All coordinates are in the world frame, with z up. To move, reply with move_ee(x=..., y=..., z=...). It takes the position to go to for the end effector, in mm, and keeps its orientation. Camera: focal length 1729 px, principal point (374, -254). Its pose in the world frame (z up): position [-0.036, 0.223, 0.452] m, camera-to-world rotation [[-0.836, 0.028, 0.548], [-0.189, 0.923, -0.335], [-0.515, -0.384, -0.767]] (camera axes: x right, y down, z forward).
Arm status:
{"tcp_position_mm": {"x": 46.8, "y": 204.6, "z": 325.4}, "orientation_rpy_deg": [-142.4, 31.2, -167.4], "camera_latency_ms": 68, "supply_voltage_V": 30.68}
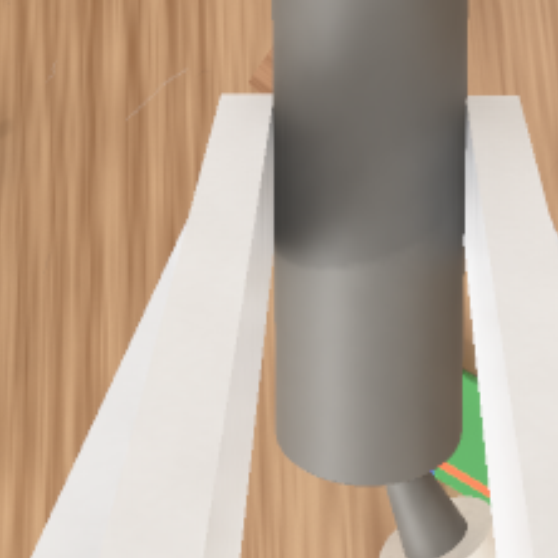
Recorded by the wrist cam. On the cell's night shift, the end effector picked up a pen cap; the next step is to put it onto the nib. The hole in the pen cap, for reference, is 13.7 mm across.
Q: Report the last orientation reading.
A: [-142.4, 31.2, -167.4]
